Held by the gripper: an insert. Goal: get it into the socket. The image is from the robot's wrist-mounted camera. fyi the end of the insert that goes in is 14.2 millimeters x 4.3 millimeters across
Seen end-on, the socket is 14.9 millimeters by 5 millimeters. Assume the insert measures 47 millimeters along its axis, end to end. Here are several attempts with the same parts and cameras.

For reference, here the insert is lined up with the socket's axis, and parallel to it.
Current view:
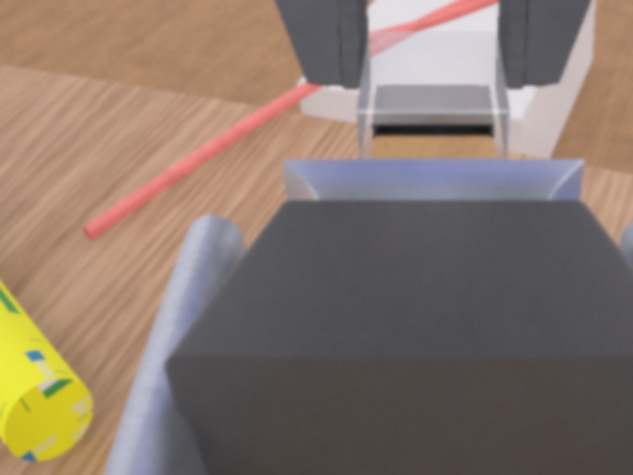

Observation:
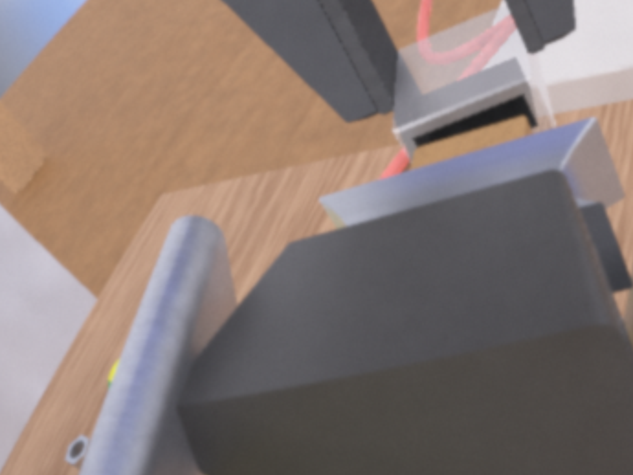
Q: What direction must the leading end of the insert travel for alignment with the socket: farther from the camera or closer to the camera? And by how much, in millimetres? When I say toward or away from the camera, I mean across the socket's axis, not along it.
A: 0.1 mm farther

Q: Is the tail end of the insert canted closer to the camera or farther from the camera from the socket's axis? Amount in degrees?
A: 2° farther

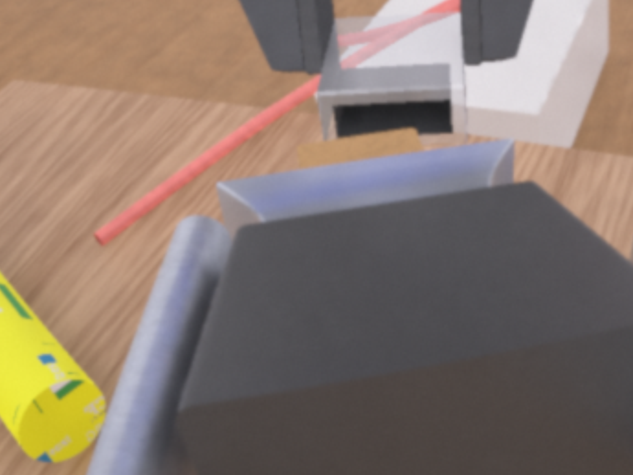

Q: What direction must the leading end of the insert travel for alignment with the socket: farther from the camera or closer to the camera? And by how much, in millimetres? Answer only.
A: 1.0 mm closer

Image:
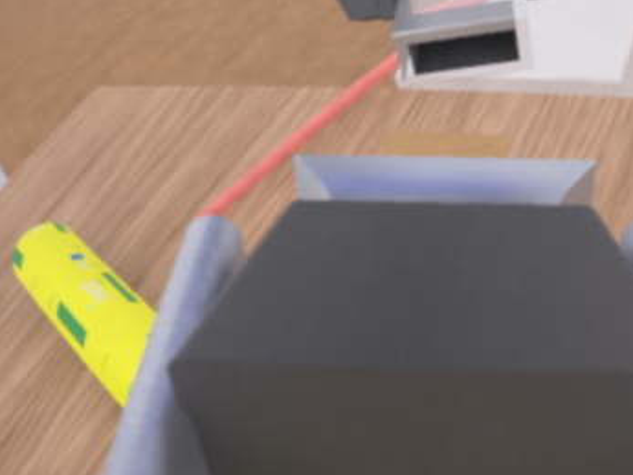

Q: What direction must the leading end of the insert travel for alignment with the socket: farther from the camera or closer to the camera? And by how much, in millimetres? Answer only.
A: 3.3 mm closer

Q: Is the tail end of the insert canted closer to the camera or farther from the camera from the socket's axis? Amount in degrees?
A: 0°

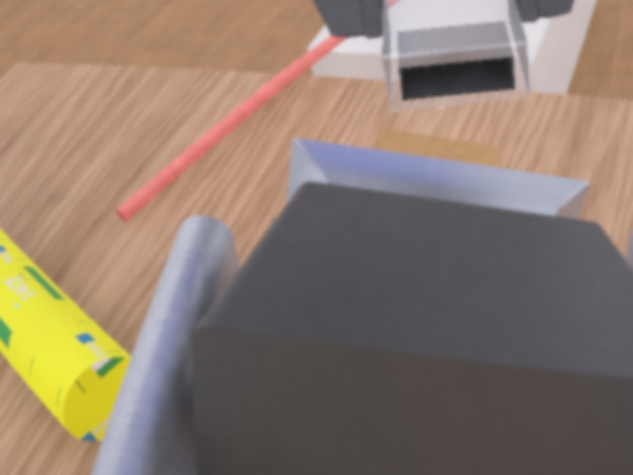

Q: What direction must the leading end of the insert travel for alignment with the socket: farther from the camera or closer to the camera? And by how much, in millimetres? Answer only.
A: 3.3 mm closer

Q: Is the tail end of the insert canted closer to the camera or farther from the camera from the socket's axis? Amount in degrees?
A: 3° closer

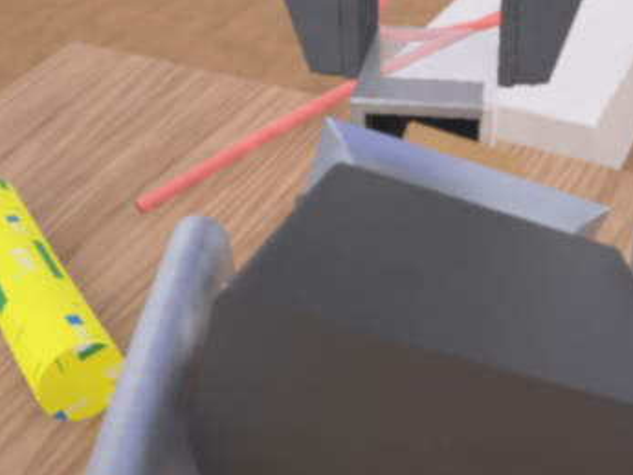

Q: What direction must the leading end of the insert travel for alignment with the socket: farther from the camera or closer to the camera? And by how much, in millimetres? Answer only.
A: 2.5 mm farther

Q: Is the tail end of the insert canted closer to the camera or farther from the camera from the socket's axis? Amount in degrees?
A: 1° closer

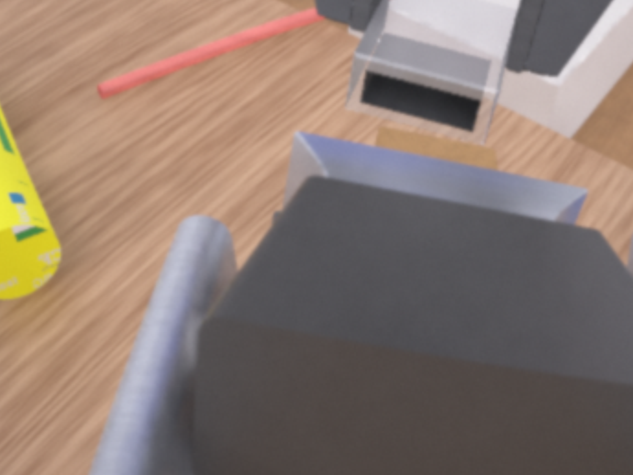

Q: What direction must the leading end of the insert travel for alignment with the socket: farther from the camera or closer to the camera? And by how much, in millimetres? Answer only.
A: 2.1 mm closer

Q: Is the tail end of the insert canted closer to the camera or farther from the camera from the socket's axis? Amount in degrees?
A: 6° closer
